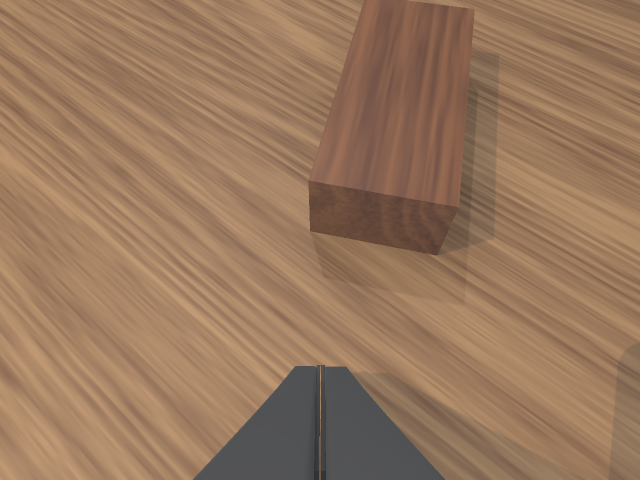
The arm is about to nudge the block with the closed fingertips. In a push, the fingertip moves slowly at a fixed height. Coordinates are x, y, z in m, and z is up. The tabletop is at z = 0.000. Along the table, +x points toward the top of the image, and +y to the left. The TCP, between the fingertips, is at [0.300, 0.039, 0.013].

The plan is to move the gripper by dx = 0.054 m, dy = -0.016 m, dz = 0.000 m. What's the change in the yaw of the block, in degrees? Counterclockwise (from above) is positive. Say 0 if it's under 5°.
0
